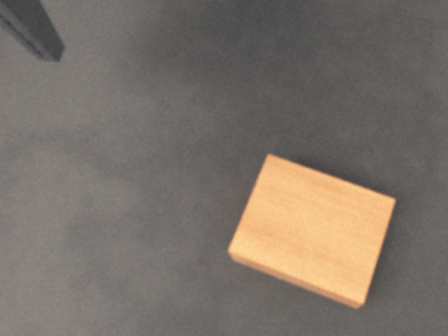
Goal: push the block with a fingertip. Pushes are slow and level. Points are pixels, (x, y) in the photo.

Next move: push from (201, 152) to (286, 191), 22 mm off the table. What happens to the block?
It slides, and turns clockwise by about 10° (seen from above).
